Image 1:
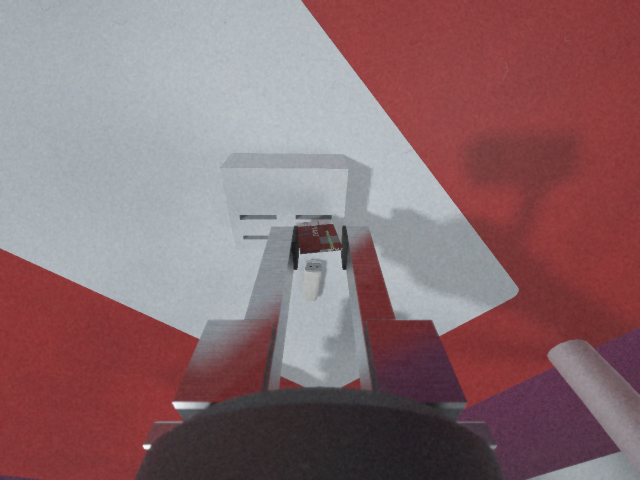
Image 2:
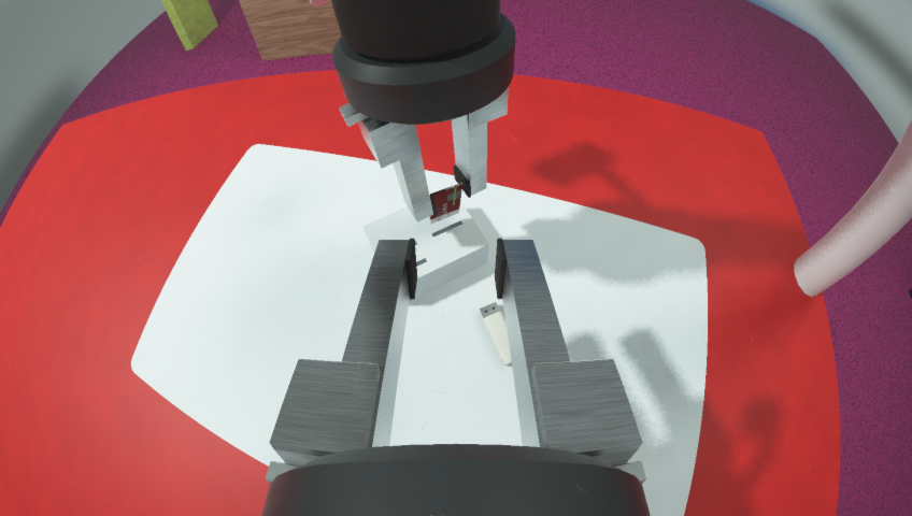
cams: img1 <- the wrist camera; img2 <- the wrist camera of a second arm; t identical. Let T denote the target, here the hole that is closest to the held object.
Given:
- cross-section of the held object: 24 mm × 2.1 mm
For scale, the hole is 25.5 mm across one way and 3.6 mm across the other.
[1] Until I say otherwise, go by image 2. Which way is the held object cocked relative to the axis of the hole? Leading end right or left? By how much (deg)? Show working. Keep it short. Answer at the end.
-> Leading end at x=444, y=217
30 mm back along its center line: x=446, y=190
If it were straight, that would be at x=442, y=192
The difference has a component of 4.5 px right
At about 1.47 px/mm, that's 4.5 / 1.47 = 3.1 mm
Its rear end leans asin(3.1 / 30) = 6° that way, so its leading end points left
Final answer: Left, 6°
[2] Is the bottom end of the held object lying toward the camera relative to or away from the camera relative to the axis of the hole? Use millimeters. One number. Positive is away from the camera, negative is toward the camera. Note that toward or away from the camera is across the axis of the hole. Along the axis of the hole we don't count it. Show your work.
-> Image 2: leading end at x=444, y=217, hole at x=447, y=228
Image 1: leading end at x=313, y=222, hole at x=313, y=217
Let g be the gap along the axis, d the offset away from image 2's camera, and s the offset to the right in image 2
s ≈ -1.4 mm
In image 2 it looks 8.4 mm out along the axis: 0.54 g + 0.84 d = 8.4
In image 1 it looks 3.4 mm out along the axis: 0.49 g - 0.78 d + 0.38 s = 3.4
Solving: g = 11.8 mm, d = 2.4 mm
Final answer: 2.4
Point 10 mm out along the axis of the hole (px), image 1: x=314, y=224
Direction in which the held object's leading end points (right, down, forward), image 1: [-0.16, -0.55, 0.82]
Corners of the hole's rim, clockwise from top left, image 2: x=431, y=233, x=460, y=220, x=462, y=223, x=433, y=237
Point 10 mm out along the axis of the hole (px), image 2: x=446, y=221
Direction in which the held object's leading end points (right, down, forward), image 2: [-0.07, 0.52, 0.85]
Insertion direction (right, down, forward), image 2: [0.02, 0.47, 0.88]
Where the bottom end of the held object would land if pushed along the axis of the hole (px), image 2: x=445, y=226
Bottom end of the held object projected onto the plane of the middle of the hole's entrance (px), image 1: x=313, y=213
